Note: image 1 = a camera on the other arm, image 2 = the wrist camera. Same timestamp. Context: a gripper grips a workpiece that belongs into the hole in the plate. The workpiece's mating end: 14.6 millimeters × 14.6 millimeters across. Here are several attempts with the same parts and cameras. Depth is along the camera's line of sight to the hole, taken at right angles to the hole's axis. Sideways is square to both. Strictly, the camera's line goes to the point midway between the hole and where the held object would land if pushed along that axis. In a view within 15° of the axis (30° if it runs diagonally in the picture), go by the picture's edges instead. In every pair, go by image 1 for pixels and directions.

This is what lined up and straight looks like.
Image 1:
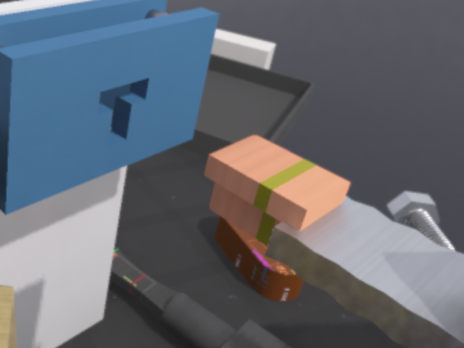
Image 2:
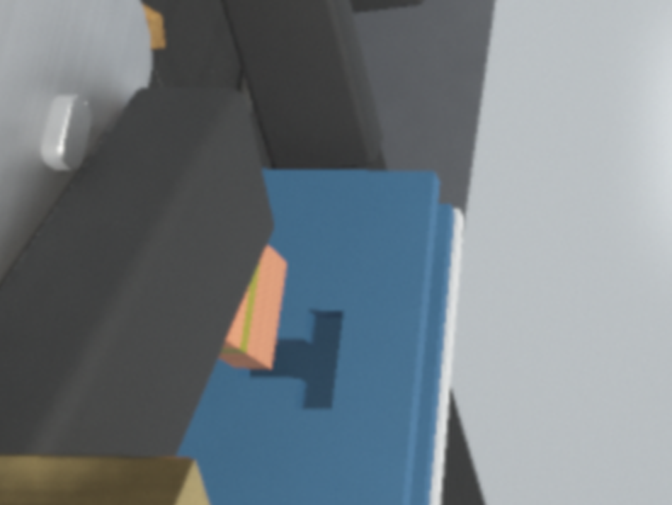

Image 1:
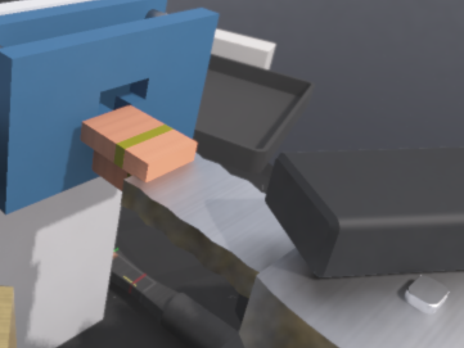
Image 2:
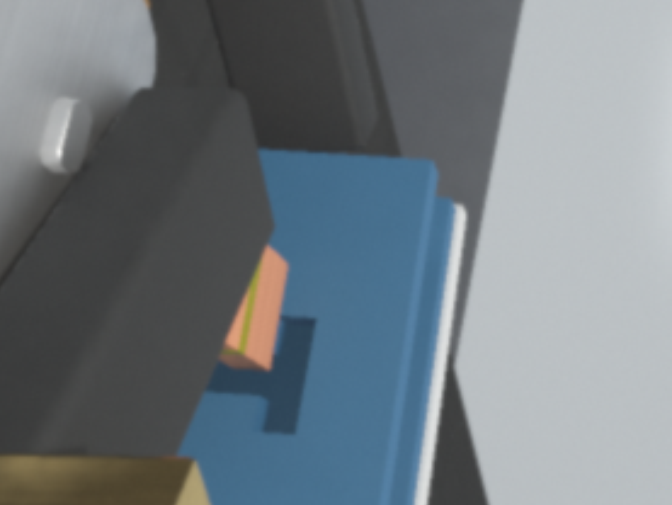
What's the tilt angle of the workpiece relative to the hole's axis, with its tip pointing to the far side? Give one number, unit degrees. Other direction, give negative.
0
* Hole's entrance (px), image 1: [121, 114]

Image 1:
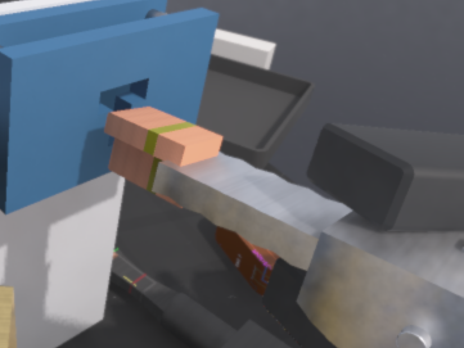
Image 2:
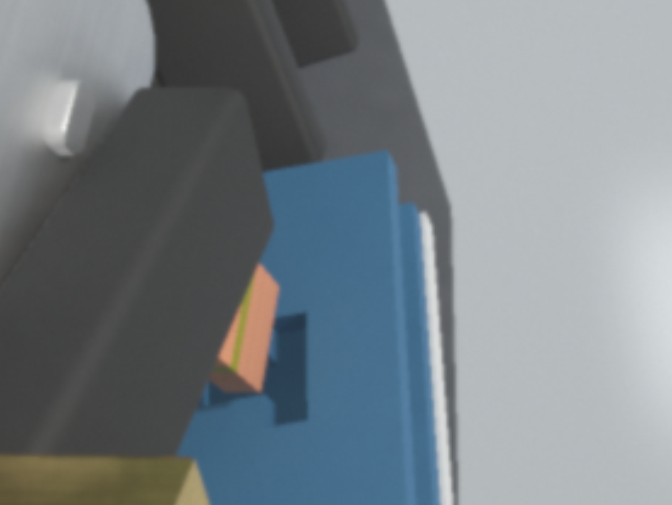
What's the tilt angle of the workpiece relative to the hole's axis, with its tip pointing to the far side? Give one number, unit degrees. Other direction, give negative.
-3
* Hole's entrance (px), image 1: [121, 114]
